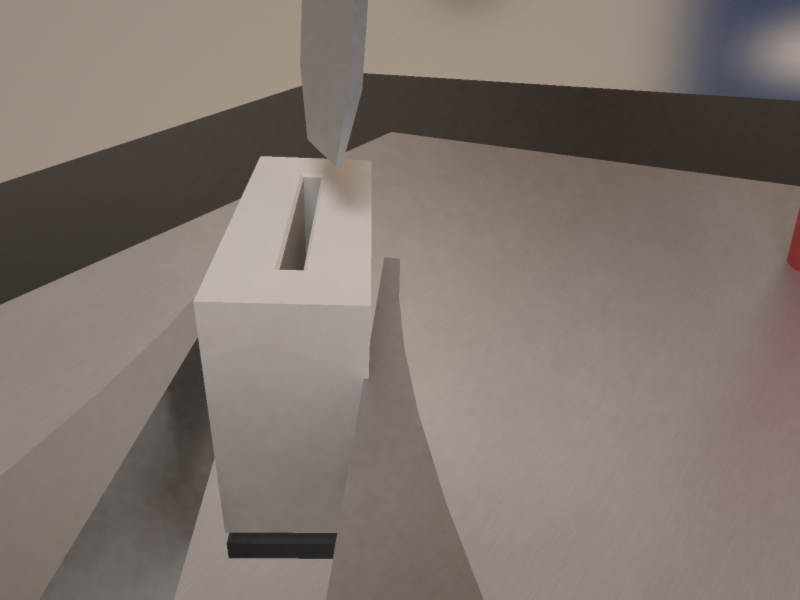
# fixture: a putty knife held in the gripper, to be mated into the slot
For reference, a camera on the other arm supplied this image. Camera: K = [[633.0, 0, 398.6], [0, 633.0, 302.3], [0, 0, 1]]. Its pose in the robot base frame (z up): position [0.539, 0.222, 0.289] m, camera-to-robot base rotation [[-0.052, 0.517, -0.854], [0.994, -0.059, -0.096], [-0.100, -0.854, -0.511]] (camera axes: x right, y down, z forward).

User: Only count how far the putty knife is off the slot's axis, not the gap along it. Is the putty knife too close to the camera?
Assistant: No.

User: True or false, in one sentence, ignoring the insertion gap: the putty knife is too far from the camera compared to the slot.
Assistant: True, it is too far from the camera.

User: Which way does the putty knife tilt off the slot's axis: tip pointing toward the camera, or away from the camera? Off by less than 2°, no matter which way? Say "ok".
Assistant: Toward

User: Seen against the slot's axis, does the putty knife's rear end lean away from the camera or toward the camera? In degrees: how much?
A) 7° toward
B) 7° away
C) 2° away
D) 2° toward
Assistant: B

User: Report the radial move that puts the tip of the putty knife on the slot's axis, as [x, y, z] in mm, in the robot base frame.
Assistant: [3.1, -1.7, 0.3]

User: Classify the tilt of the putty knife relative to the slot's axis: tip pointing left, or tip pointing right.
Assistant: Left

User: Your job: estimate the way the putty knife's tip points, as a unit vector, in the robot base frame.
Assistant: [0.13, -0.19, -0.97]

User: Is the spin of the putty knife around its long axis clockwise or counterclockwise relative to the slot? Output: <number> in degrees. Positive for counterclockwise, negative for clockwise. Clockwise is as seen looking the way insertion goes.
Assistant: 16

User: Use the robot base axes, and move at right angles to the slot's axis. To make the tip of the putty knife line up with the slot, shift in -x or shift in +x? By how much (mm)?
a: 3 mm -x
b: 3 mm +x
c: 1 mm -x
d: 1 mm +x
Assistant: b

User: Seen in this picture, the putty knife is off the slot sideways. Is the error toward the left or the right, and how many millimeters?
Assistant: Toward the right, 2 mm

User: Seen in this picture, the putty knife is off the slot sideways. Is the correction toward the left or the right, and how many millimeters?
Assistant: Toward the left, 2 mm

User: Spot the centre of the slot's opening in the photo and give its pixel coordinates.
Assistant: (303, 214)

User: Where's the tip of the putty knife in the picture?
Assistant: (322, 151)

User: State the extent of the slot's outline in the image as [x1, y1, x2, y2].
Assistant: [278, 174, 321, 268]

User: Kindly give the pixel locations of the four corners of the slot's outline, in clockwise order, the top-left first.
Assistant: (303, 174), (321, 175), (303, 268), (278, 267)

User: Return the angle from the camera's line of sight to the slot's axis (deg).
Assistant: 66

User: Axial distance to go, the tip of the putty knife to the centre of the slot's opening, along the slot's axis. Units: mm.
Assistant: 6 mm

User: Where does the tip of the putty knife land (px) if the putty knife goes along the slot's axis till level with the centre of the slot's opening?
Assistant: (323, 204)
